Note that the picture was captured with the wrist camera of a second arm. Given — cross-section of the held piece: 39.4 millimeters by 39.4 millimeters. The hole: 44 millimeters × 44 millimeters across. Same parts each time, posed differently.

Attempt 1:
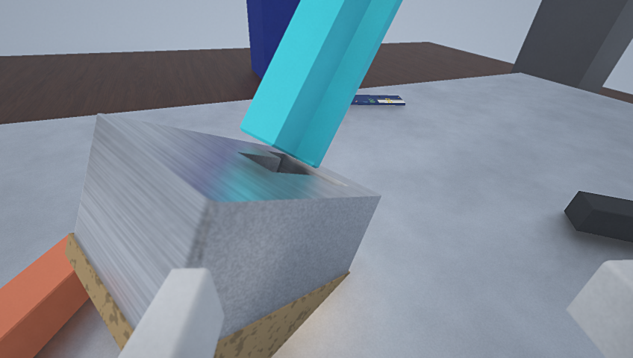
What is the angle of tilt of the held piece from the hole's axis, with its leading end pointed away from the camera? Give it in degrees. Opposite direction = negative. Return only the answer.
-8
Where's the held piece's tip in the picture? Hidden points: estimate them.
(272, 147)

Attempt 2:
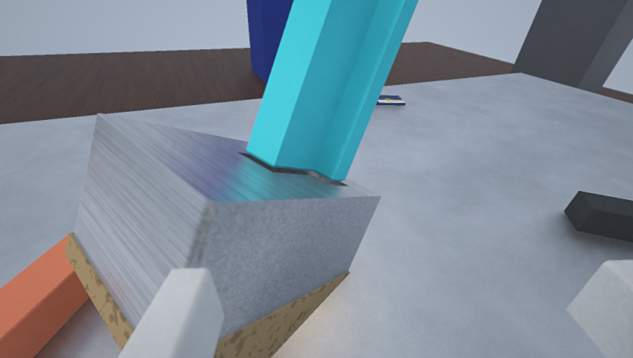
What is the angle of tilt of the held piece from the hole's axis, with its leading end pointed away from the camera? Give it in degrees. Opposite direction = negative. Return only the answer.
0
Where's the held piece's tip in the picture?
(289, 163)

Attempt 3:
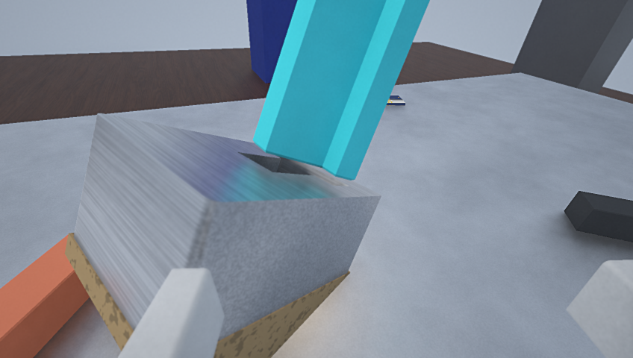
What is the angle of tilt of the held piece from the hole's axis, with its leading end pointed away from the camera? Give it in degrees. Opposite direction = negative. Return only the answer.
0
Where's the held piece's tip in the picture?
(297, 158)

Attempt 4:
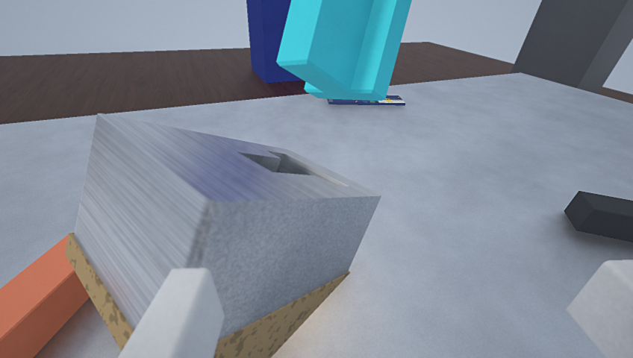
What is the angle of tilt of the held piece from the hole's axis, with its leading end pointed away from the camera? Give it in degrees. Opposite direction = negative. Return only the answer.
-10
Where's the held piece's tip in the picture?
(322, 84)

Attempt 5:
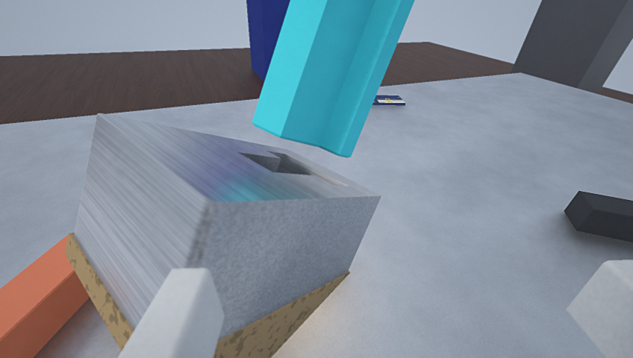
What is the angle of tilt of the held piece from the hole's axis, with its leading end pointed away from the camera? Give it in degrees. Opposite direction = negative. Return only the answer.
0
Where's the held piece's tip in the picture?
(295, 139)

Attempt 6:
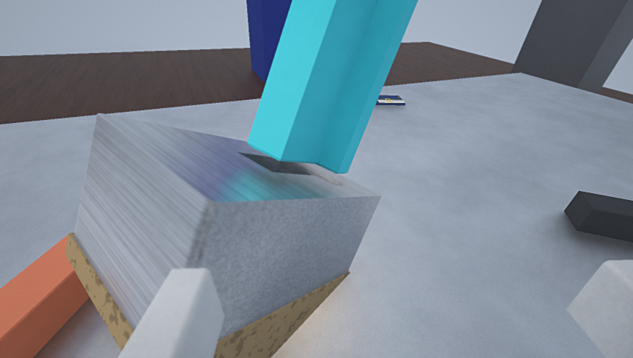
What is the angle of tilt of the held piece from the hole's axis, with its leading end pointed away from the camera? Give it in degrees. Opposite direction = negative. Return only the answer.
0
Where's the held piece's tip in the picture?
(291, 156)
